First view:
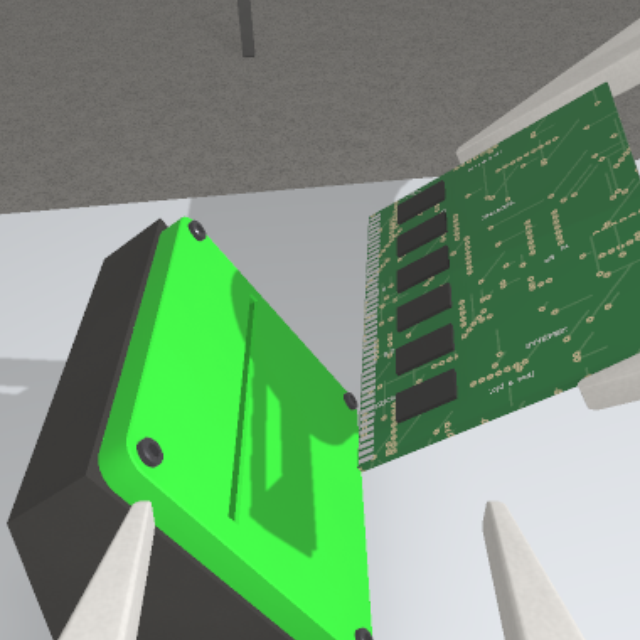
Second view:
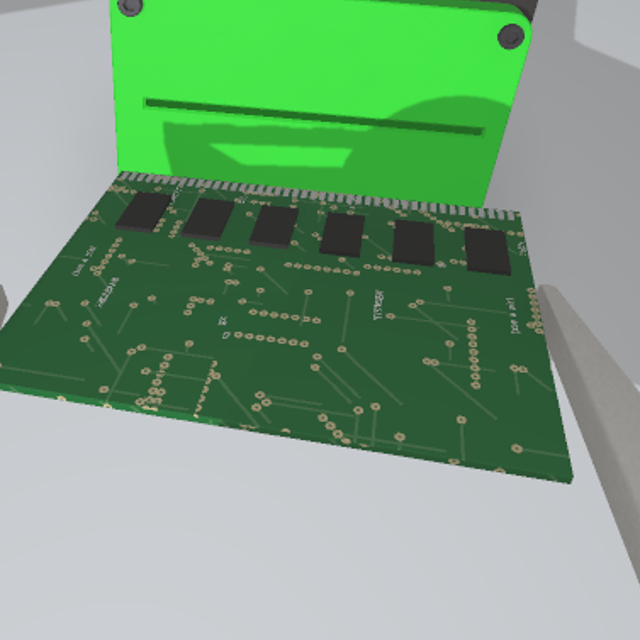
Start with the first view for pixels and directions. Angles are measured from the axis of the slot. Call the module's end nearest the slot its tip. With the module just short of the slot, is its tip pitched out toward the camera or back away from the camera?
Back away from the camera

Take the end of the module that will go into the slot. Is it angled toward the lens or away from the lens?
Away from the lens

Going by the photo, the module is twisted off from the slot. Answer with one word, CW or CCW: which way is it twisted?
CCW

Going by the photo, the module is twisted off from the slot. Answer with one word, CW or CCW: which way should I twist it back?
CW

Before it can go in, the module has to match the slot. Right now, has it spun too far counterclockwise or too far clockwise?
counterclockwise

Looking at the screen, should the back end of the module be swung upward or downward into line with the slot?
upward

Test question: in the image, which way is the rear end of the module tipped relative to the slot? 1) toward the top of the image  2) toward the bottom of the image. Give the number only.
2

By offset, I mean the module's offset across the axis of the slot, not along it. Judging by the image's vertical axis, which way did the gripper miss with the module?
Down

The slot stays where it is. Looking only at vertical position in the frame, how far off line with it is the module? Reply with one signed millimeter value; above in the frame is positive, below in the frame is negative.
-1.6 mm
